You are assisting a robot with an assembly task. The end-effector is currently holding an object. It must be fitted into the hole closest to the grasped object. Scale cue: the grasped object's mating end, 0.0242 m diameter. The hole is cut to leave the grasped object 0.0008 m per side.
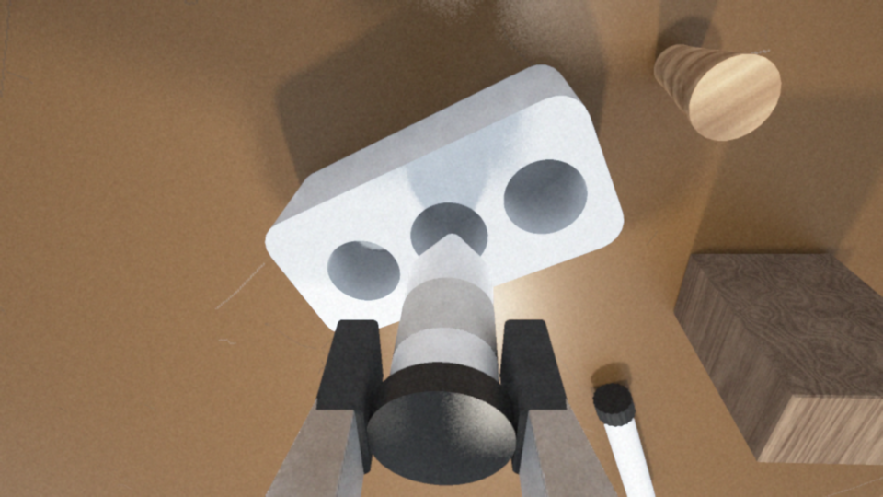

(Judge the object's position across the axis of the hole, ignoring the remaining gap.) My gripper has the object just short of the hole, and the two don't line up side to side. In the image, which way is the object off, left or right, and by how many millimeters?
Right, 1 mm
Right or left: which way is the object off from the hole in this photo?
It's off to the right.
